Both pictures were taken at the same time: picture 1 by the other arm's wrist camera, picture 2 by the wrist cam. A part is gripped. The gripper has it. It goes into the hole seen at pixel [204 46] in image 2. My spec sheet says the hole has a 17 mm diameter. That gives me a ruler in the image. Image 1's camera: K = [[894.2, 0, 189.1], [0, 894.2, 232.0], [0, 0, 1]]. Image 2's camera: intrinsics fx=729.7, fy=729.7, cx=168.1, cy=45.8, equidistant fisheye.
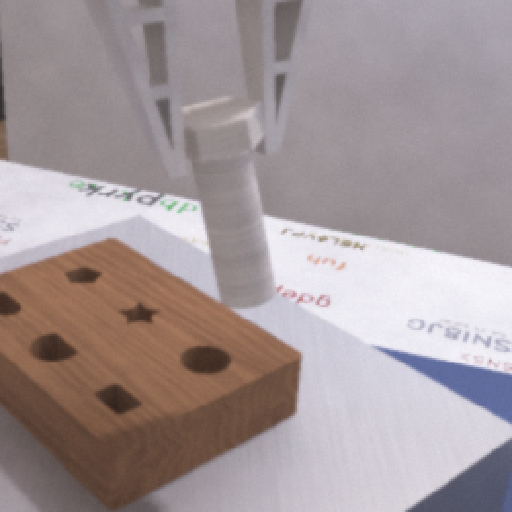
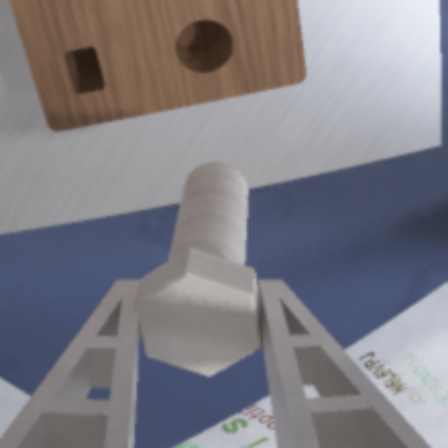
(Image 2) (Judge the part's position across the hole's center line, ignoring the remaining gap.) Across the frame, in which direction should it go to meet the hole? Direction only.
right
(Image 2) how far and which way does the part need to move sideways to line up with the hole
5.6 mm right
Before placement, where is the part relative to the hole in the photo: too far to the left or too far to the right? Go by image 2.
It's too far to the left.
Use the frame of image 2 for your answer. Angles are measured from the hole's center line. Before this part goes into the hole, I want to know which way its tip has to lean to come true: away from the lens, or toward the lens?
Toward the lens
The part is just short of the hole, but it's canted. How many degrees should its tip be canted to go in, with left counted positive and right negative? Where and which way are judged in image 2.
+9°
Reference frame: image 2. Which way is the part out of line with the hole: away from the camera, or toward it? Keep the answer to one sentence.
It is out of line away from the camera.
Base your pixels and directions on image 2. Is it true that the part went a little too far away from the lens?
Yes
